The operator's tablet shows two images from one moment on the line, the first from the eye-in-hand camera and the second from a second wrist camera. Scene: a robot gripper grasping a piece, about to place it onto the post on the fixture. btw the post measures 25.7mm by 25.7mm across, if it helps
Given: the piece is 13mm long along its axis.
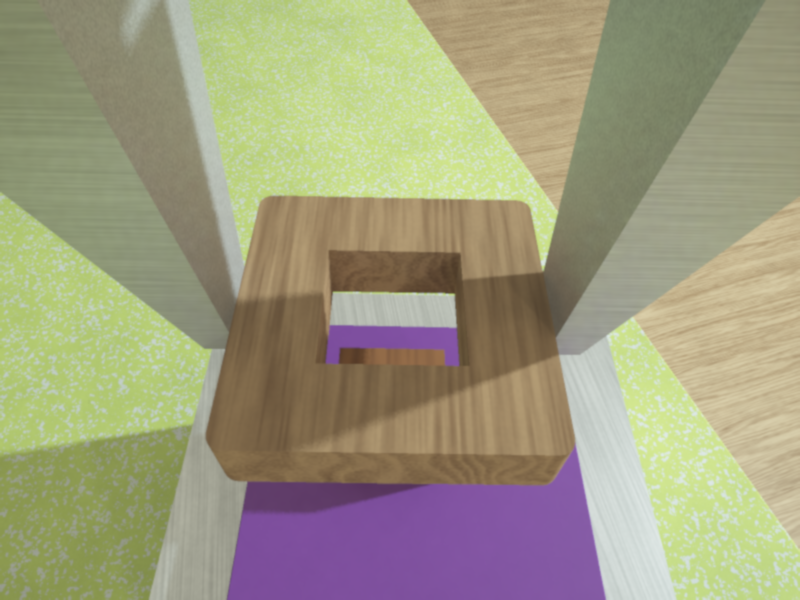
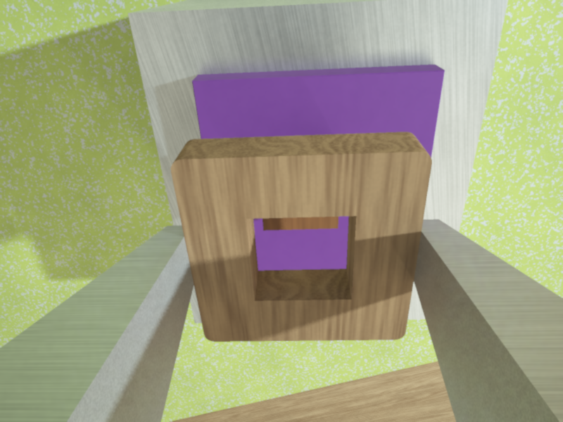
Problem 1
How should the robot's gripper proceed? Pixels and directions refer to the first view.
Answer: It's lined up and straight, so guide it straight on.
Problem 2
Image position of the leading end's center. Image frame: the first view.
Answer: (392, 343)
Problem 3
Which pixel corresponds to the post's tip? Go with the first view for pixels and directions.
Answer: (391, 395)
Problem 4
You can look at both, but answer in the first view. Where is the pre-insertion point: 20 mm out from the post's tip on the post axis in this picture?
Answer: (392, 347)
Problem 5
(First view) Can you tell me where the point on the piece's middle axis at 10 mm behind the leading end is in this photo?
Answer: (393, 313)
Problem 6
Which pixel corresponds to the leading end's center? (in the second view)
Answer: (301, 232)
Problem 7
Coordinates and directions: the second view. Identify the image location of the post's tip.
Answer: (299, 196)
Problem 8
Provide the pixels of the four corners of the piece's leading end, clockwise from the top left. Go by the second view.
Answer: (182, 139), (417, 130), (394, 307), (213, 309)
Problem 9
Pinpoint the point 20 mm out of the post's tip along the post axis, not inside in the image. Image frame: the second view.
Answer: (301, 229)
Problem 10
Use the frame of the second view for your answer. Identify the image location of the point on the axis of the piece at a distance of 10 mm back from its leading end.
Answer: (301, 254)
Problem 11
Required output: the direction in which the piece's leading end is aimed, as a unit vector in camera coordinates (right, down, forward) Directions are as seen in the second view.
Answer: [0.03, -0.51, 0.86]
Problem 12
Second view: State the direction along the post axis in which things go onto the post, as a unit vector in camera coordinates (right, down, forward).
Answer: [0.02, -0.51, 0.86]
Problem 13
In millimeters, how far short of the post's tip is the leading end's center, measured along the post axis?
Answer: 21.5 mm
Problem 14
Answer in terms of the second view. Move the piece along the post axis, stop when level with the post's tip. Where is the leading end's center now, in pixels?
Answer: (299, 196)
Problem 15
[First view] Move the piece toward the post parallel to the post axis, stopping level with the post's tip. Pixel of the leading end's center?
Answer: (391, 395)
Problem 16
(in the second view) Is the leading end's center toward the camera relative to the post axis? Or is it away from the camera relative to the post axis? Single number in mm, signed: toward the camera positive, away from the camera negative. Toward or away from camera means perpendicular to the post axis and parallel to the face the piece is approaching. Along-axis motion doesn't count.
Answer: 0.0
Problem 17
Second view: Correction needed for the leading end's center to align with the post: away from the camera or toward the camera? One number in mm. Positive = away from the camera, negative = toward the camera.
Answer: 0.0
